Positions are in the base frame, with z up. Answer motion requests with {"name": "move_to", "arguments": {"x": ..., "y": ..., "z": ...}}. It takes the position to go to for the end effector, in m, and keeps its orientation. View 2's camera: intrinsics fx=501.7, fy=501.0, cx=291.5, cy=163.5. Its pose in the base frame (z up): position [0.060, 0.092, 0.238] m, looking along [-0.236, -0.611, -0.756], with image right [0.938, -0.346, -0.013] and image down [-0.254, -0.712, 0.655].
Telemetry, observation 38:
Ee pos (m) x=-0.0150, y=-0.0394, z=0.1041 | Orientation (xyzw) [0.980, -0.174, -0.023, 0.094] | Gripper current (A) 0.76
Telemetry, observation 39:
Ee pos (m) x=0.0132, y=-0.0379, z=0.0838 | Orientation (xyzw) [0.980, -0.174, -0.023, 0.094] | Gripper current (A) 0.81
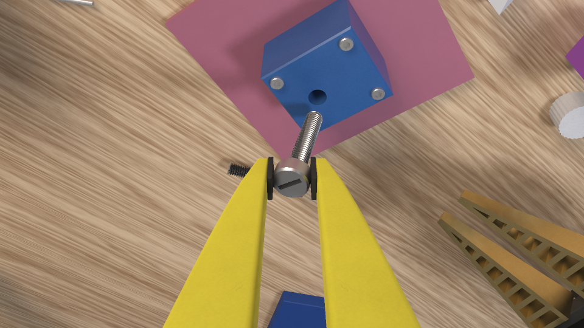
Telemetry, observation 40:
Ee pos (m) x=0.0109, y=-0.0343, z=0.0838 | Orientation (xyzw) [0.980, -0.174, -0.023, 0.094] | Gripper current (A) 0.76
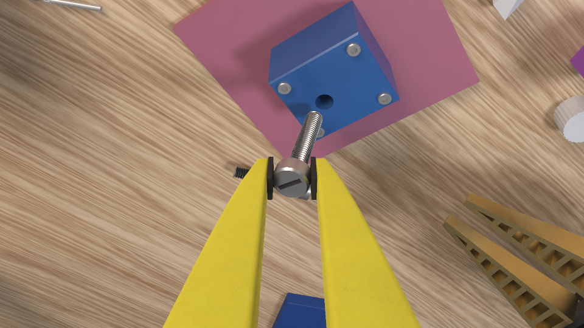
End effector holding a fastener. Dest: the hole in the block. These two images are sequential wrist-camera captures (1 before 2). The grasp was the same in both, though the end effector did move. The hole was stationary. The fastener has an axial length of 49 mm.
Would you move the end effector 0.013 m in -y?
{"name": "move_to", "arguments": {"x": 0.0109, "y": -0.0473, "z": 0.0838}}
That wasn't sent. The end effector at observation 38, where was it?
x=-0.0150, y=-0.0394, z=0.1041
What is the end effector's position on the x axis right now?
0.0109 m
